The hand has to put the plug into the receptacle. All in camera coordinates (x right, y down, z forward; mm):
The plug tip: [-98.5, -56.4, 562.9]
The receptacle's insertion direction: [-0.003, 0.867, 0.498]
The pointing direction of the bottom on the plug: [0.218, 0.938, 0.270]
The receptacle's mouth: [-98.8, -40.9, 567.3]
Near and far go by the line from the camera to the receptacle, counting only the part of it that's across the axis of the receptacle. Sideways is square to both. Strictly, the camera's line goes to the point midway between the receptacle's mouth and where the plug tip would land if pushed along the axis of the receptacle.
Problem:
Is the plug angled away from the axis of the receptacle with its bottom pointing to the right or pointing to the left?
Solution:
right
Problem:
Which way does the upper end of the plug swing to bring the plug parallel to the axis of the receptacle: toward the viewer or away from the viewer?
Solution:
toward
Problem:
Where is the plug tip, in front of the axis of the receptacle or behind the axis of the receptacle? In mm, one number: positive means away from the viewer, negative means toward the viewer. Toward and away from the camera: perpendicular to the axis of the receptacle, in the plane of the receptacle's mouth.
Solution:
3.8
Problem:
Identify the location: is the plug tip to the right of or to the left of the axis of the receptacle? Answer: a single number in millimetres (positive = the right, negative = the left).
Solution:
1.0
